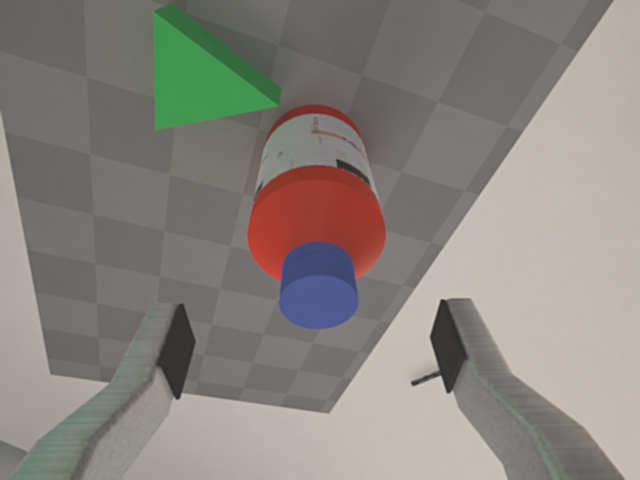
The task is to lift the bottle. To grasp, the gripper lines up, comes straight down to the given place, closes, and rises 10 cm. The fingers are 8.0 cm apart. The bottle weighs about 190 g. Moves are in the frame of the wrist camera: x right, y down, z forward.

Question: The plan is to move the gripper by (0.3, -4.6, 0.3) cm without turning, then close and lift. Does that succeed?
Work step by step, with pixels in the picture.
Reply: Open fingertips: (202, 182) and (439, 179)
Their height above the table: 9.8 cm
Way in: clear.
Between the pads: nothing. They close 1.1 cm to the side of it.
Answer: No.

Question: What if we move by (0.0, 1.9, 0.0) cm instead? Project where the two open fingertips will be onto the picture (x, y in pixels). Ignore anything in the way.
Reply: (190, 381) and (434, 376)

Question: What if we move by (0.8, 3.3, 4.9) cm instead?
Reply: (244, 372) and (419, 368)

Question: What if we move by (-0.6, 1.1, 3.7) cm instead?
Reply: (206, 329) and (394, 325)

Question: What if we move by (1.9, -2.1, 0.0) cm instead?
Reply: (248, 259) and (491, 255)
